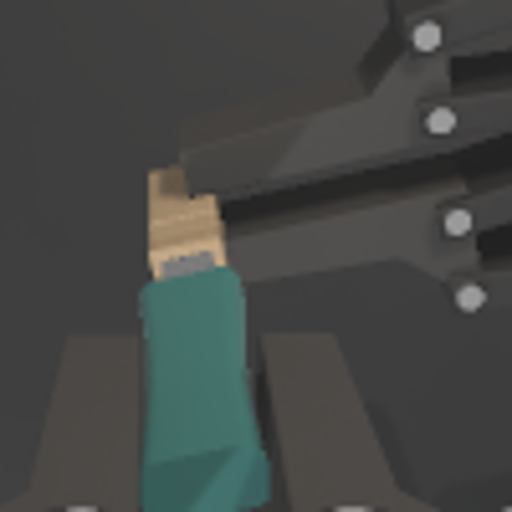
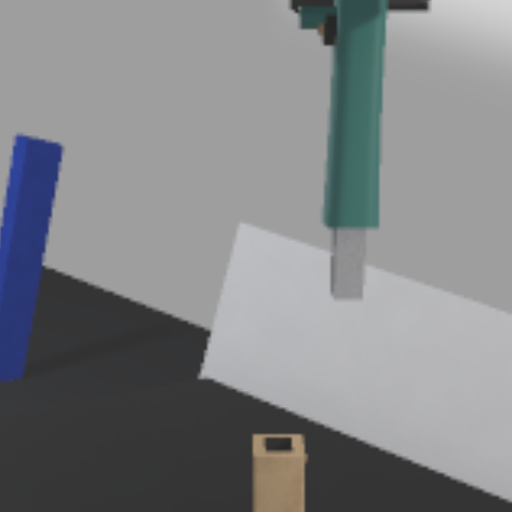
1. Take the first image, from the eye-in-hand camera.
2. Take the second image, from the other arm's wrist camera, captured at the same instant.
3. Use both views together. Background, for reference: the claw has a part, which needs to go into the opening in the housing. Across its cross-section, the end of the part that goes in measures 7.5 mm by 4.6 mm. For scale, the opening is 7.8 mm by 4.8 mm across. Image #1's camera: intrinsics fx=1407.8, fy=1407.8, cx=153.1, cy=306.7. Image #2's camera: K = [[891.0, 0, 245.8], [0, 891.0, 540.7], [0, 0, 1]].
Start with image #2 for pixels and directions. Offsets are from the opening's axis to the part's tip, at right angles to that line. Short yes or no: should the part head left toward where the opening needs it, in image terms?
Yes
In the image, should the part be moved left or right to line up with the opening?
Left
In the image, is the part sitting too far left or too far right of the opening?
Right
